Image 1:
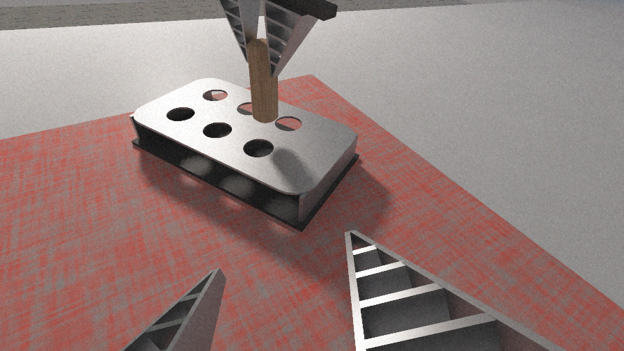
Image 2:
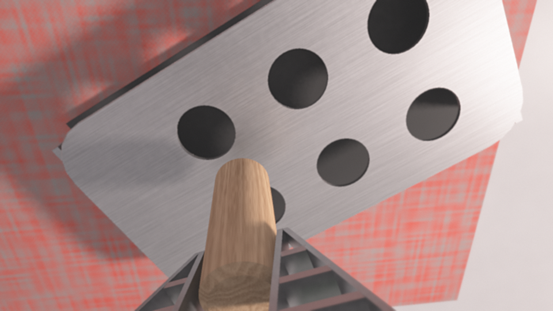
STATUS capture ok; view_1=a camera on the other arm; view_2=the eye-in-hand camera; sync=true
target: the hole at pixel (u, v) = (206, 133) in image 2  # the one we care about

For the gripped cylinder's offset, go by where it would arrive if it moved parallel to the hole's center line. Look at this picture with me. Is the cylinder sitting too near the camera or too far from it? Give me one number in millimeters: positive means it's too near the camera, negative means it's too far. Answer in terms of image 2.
-10.2 mm
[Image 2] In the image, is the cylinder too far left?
No
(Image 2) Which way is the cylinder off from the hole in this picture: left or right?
right
